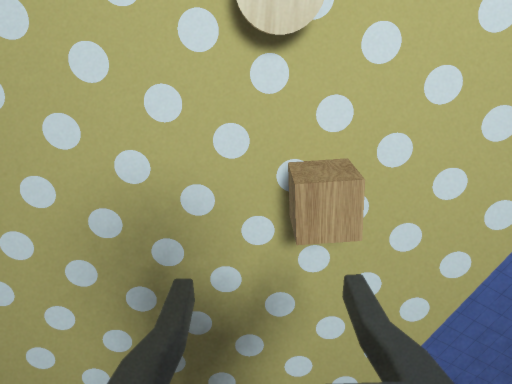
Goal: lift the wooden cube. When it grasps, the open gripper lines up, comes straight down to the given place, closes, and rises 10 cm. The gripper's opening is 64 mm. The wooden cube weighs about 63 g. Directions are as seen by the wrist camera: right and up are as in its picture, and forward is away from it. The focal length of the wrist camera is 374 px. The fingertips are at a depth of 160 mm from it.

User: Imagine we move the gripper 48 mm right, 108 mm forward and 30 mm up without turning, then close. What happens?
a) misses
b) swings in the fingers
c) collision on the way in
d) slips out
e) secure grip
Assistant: e

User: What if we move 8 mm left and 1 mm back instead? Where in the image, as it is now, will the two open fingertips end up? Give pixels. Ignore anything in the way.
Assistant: (174, 291) and (324, 287)

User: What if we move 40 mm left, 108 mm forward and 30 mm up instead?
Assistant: (163, 209) and (252, 207)

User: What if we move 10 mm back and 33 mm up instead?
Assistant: (190, 216) and (348, 212)

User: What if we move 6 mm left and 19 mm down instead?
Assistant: (179, 335) and (328, 331)
